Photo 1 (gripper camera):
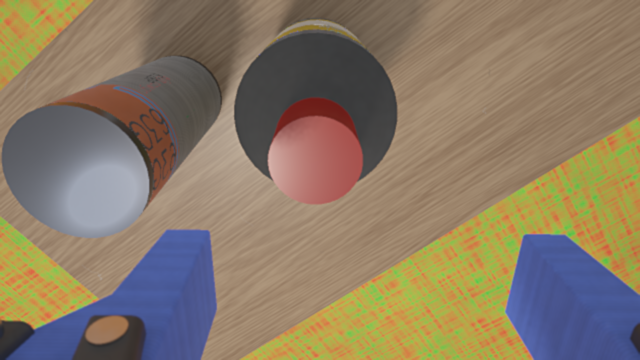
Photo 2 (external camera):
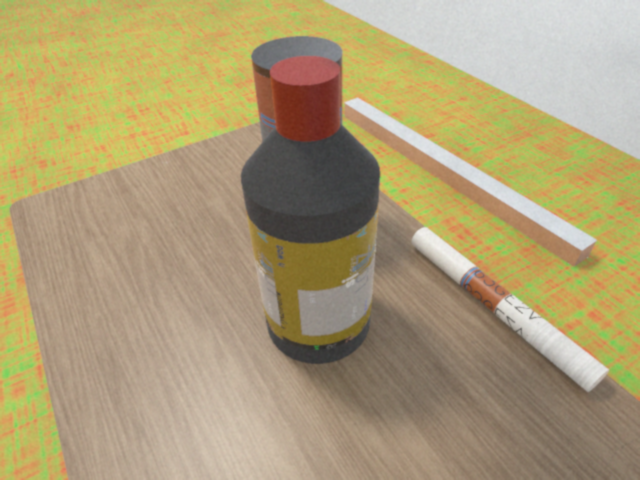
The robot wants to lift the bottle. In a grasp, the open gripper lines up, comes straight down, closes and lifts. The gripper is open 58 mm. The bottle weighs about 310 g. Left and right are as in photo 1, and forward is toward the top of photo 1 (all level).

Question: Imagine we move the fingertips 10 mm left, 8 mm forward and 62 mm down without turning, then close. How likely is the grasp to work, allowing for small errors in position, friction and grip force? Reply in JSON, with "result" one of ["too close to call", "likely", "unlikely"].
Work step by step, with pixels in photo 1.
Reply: Open fingertips: [223, 136] and [405, 139]
Their height above the table: 149 mm
Way in: clear.
The fingers overlap it by 12 mm from their tips.
Width at the pads: 27 mm
Once gripped, the pads press on it head-on.
Weight: about 310 g
Center of mass: [316, 93], 4 mm horizontally from the middle of where it's gripped
The pads can hold that.
Answer: {"result": "likely"}
